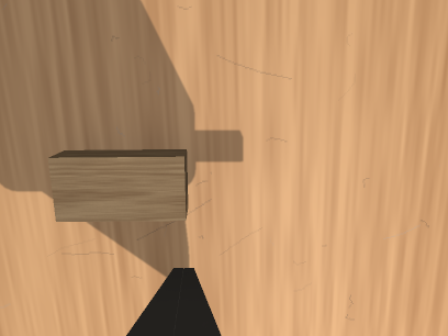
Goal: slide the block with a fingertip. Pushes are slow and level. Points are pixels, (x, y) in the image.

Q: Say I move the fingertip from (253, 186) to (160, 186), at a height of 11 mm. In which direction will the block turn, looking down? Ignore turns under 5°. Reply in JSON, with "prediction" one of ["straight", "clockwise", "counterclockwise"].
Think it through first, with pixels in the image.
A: In the image, it goes mostly left.
The center of mass is at (123, 184).
The push's line passes through the center of mass.
Pushing left, through the center of mass, slides it with almost no turn.
Answer: {"prediction": "straight"}
